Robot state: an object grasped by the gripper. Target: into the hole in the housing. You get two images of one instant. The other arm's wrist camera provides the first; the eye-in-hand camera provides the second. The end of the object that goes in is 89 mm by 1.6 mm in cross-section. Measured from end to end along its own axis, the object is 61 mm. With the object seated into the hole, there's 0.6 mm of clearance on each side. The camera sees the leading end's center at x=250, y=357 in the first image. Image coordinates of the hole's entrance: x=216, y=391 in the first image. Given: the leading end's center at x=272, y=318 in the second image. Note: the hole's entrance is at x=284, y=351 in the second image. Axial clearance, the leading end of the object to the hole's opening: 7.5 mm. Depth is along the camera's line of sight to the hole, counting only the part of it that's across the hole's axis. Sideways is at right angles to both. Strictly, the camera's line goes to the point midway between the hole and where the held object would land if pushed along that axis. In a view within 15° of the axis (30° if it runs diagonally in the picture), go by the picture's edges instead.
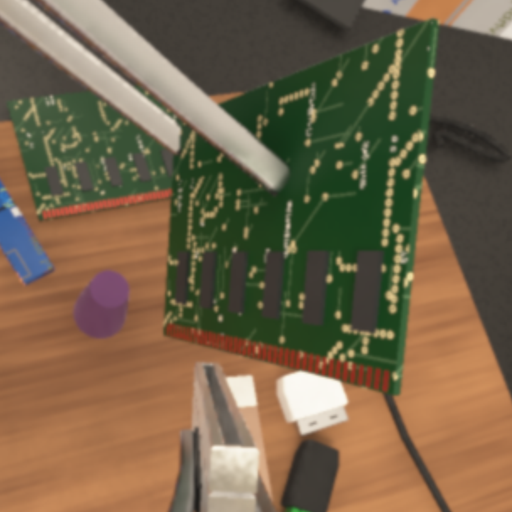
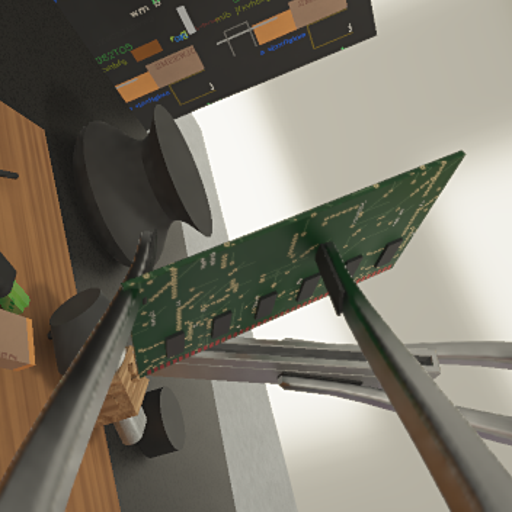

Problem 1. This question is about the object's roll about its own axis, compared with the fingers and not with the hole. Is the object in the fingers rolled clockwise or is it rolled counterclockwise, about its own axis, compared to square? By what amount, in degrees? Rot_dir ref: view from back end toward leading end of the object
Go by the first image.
counterclockwise, 27°

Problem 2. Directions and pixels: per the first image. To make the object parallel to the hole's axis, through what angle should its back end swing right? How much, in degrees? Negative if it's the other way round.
-1

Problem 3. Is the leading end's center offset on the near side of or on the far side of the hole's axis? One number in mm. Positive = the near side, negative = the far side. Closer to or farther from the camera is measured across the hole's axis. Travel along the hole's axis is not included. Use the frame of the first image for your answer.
-5.1

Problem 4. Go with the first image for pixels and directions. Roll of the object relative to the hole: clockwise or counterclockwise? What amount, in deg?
counterclockwise, 27°

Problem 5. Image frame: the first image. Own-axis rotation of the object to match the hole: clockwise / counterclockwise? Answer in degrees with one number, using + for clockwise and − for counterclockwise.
27
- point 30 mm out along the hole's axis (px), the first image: x=224, y=257
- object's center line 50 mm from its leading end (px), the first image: x=266, y=133
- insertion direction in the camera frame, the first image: [-0.05, 0.99, 0.13]
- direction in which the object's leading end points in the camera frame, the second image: [0.01, 0.61, 0.79]
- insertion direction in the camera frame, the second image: [0.02, 0.60, 0.80]
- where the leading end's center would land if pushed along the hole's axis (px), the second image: x=269, y=326
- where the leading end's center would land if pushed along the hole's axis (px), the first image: x=248, y=389

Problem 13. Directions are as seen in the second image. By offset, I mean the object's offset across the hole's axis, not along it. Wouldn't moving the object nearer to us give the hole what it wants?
Yes

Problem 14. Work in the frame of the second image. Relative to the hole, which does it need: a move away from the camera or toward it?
toward
